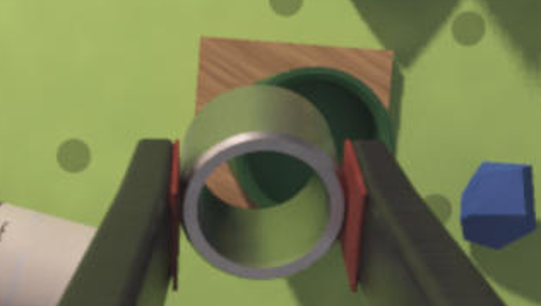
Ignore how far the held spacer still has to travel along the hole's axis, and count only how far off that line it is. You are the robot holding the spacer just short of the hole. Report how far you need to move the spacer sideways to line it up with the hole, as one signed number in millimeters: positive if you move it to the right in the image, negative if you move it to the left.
+15.2 mm
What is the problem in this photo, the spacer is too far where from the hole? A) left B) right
A
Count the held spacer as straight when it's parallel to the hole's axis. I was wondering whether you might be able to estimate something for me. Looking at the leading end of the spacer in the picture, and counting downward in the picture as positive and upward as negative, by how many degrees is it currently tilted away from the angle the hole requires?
-22°
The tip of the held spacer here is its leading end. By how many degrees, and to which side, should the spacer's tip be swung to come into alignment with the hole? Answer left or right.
2 degrees, left
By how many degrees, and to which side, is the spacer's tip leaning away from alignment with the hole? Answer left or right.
2 degrees, right
